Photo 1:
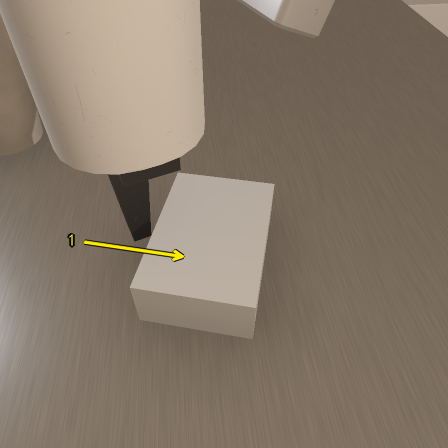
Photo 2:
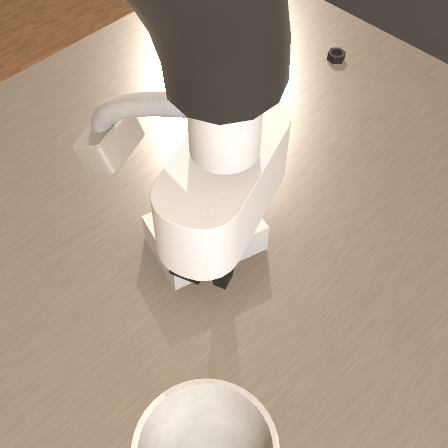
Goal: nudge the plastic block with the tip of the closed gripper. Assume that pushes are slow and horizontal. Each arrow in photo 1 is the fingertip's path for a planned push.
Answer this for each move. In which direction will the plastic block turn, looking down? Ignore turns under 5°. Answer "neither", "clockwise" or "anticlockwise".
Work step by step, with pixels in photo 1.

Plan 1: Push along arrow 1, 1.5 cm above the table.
Center of mass: [211, 247]
Path: [85, 242] to [182, 256]
Looking along the push, its line passes 1.0 cm right of the center of mass.
Pushing on the right turns it counterclockwise.
Answer: anticlockwise
